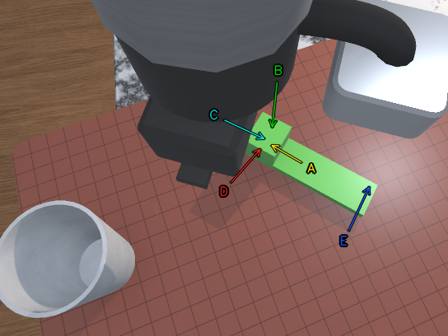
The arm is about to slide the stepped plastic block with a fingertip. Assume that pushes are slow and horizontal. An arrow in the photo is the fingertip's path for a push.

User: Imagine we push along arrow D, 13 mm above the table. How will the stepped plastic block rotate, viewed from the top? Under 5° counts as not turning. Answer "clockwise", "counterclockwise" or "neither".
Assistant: clockwise
